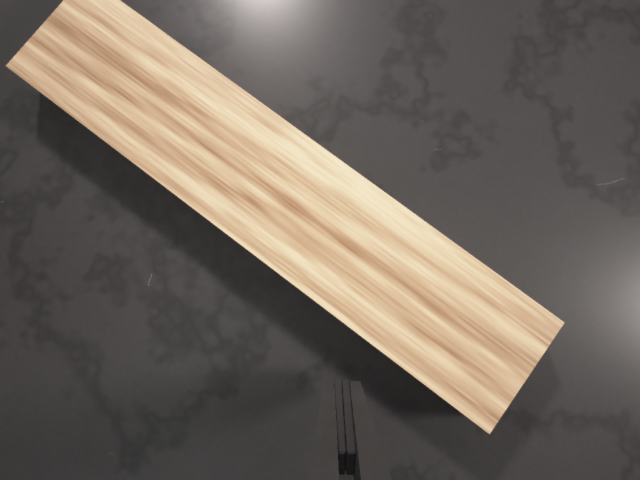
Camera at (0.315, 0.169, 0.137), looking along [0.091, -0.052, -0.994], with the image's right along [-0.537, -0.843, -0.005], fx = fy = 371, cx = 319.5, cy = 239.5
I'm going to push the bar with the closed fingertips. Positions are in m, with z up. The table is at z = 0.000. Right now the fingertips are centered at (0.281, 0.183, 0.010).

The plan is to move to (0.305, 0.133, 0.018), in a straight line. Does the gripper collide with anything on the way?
Yes

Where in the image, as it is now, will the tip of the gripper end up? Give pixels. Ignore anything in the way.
(431, 243)
